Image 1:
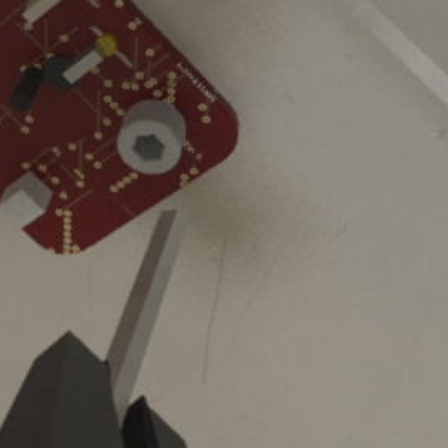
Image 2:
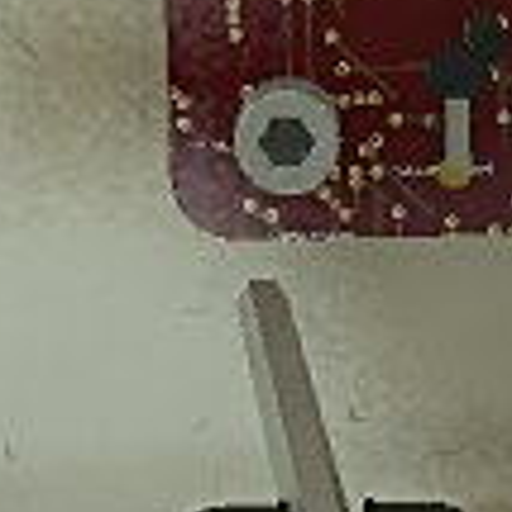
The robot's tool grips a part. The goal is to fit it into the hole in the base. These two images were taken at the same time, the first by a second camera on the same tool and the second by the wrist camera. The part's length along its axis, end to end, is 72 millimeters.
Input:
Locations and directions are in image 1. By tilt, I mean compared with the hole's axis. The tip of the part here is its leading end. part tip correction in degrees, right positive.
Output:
-3.7

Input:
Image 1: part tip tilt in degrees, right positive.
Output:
3.7

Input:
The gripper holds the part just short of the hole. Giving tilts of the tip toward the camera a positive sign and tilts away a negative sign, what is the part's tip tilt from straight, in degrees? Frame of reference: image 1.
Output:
-7.7°

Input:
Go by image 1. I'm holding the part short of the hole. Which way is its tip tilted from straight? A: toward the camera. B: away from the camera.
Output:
B

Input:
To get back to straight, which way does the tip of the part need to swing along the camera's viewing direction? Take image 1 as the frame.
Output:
Toward the camera

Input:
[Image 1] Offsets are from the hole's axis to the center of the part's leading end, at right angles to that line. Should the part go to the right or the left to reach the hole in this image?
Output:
The left

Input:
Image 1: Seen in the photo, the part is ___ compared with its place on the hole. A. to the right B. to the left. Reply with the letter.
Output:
A

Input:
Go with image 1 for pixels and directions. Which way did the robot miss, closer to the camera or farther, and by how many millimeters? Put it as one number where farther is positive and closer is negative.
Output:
-5 mm

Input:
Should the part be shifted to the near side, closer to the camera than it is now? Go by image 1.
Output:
No
